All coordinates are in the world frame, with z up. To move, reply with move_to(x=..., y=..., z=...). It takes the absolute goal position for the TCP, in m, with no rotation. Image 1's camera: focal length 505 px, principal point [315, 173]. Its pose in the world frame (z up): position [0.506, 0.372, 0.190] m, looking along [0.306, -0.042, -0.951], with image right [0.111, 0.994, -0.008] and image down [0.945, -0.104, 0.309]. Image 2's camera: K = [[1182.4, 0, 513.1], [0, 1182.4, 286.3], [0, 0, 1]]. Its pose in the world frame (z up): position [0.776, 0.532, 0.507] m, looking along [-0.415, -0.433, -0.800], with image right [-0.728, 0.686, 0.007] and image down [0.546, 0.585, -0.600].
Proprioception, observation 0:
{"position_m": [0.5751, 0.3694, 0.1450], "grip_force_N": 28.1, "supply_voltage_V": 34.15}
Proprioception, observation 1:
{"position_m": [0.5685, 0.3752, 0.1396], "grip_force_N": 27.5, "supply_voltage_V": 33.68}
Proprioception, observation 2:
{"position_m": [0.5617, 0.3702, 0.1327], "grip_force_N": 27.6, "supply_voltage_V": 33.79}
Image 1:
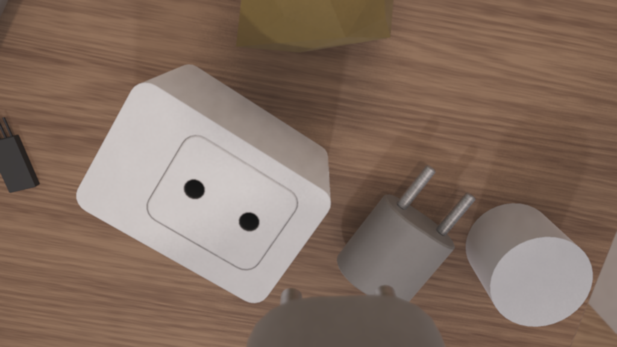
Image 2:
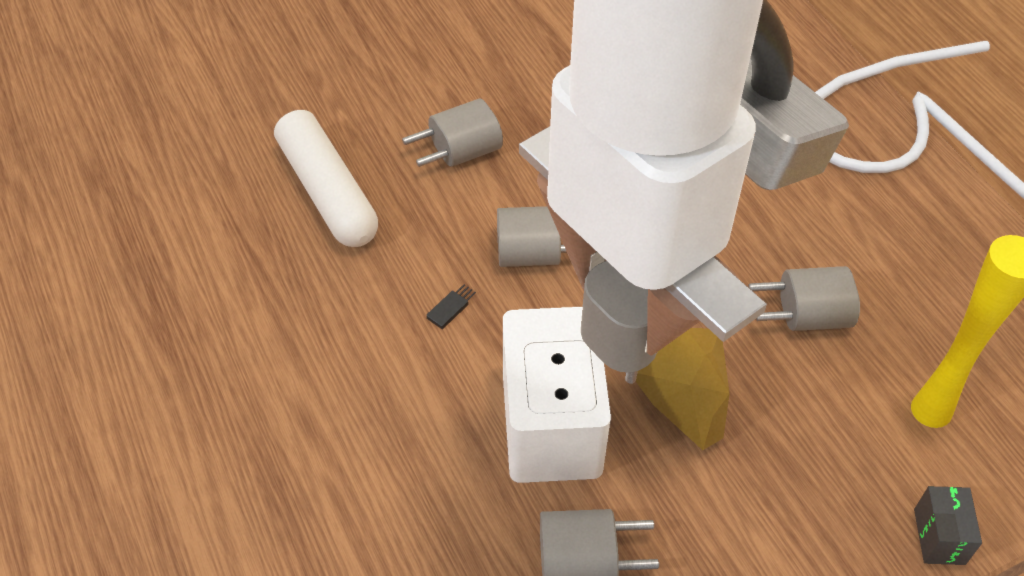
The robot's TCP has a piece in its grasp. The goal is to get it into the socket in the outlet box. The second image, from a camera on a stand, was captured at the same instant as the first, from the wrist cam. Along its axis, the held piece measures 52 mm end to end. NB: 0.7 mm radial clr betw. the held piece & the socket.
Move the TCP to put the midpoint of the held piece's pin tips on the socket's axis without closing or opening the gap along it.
move_to(x=0.5586, y=0.3373, z=0.1327)
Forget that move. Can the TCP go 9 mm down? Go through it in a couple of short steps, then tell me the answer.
Now at [0.5617, 0.3702, 0.1327]
Move by [0.0000, 0.0000, -0.0090]
x: 0.5617 + 0.0000 = 0.5617
y: 0.3702 + 0.0000 = 0.3702
z: 0.1327 - 0.0090 = 0.1237
Answer: move_to(x=0.5617, y=0.3702, z=0.1237)
